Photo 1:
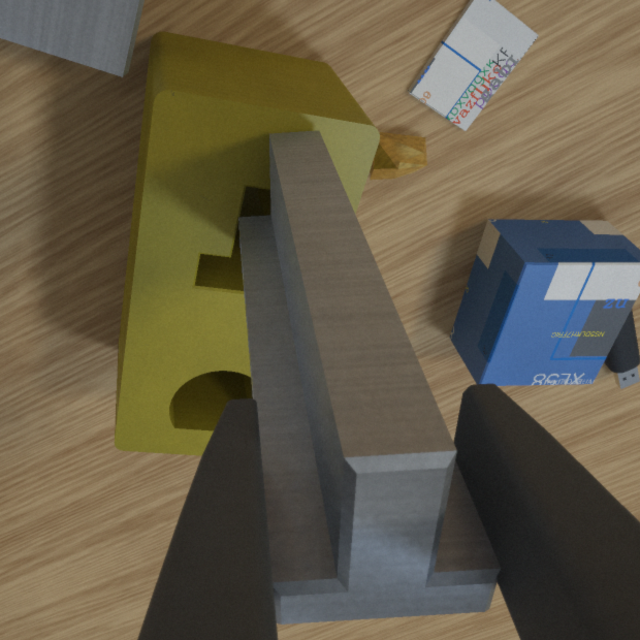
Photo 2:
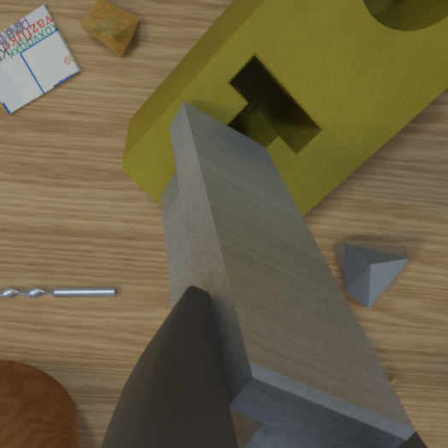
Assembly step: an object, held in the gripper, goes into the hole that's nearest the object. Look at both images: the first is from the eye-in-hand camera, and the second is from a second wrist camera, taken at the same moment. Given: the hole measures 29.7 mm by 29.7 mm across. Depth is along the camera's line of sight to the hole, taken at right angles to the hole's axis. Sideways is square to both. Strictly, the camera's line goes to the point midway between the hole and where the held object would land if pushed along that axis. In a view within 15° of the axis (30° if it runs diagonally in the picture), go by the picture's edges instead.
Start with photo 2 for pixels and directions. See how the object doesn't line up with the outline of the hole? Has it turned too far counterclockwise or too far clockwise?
counterclockwise

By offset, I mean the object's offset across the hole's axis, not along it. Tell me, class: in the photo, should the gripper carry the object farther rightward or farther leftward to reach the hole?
It should carry it farther rightward.

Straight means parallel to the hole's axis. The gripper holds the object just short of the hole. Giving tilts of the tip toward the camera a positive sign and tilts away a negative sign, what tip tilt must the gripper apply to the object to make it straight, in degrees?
-5°

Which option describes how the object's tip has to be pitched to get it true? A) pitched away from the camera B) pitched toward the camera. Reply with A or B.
A

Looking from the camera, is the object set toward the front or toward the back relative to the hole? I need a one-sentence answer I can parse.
It is set toward the back.

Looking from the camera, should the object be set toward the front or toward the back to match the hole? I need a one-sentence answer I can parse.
It should be set toward the front.

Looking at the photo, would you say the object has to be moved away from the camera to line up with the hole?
No
